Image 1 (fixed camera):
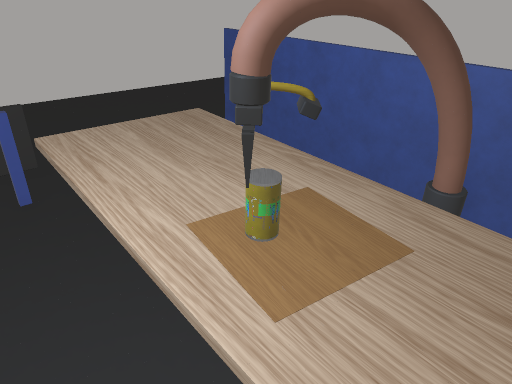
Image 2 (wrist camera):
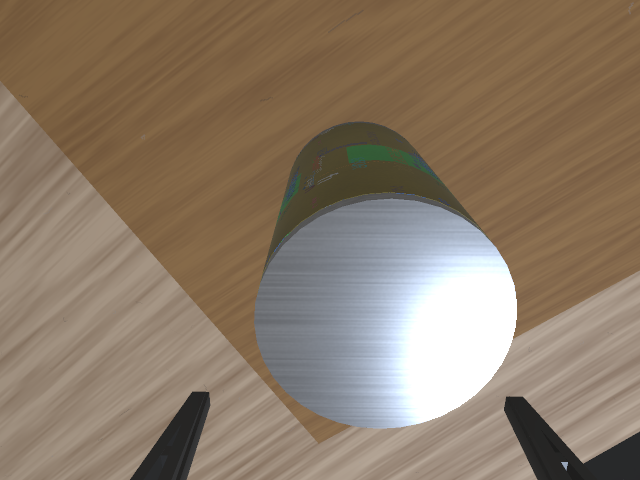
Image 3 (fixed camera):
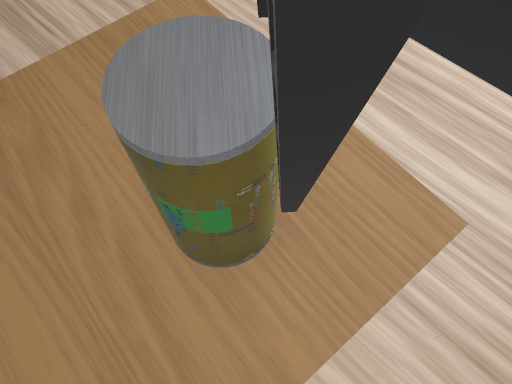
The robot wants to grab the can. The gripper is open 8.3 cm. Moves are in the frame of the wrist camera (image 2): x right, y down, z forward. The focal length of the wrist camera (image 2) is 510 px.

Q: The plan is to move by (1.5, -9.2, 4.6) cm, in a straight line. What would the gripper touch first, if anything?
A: Nothing
